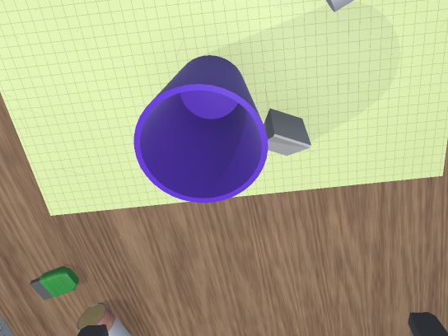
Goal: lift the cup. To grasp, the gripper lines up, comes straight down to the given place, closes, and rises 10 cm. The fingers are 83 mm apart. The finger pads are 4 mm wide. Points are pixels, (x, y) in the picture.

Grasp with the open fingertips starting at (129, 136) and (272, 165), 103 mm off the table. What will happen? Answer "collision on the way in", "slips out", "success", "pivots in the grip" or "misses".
misses
